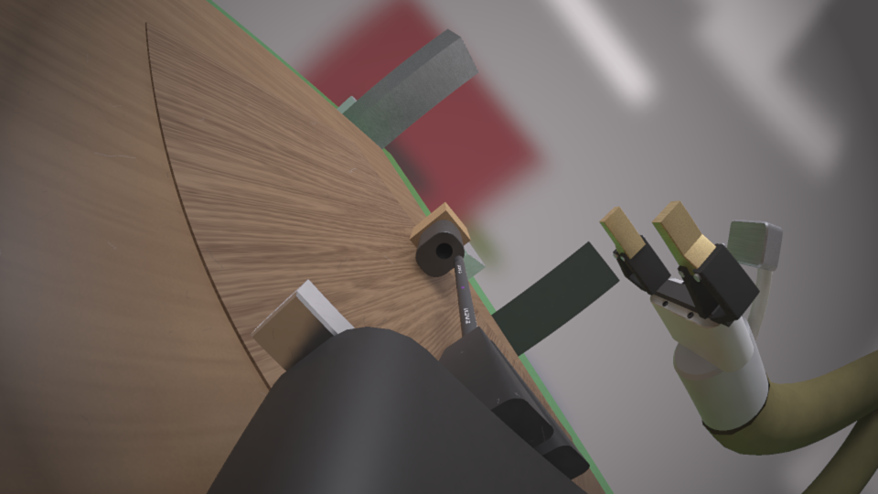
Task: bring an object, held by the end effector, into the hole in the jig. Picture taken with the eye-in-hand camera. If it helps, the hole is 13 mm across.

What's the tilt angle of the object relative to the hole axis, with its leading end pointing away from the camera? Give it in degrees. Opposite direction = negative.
0
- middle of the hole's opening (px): (444, 251)
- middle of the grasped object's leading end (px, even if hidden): (458, 260)
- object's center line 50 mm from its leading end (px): (463, 288)
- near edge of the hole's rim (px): (443, 243)
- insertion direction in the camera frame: [0.02, -0.27, 0.96]
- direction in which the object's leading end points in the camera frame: [0.02, -0.27, 0.96]
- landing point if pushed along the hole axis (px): (457, 250)
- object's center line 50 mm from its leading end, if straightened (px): (463, 288)
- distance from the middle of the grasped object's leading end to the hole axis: 9.7 mm
